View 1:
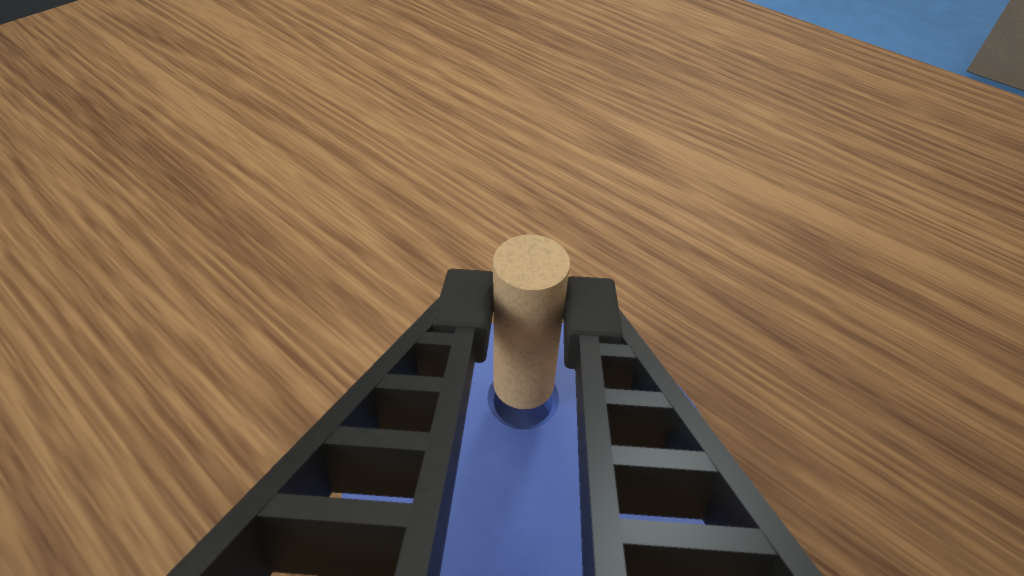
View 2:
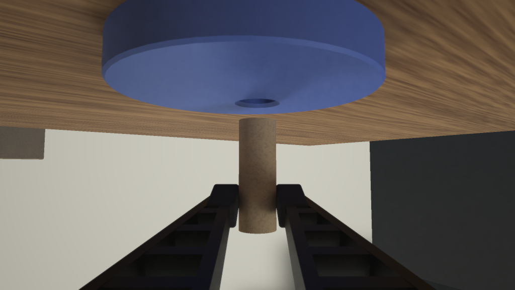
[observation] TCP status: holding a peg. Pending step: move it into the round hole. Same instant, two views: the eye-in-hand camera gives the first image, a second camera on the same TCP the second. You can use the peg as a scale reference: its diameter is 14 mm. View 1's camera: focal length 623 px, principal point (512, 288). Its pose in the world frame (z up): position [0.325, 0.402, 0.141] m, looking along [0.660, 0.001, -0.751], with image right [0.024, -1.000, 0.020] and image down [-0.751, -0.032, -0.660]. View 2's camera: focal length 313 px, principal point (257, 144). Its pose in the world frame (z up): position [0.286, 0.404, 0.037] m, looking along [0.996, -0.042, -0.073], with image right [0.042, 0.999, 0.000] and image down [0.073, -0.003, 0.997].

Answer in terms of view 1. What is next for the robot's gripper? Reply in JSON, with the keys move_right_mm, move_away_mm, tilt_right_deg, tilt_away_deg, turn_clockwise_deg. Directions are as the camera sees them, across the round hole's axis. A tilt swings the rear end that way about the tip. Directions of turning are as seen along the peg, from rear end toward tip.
{"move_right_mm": 0.1, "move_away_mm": 0.0, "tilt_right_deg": 0, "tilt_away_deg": 0, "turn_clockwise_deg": 0}
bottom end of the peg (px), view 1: (523, 382)
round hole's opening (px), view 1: (523, 397)
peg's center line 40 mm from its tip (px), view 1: (531, 263)
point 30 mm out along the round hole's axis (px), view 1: (528, 319)
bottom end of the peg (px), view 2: (257, 120)
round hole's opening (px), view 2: (257, 103)
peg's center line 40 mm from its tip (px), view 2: (257, 228)
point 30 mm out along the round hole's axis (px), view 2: (257, 183)
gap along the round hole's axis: 6 mm
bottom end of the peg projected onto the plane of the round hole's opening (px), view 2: (257, 103)
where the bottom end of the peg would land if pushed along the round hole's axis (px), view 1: (522, 397)
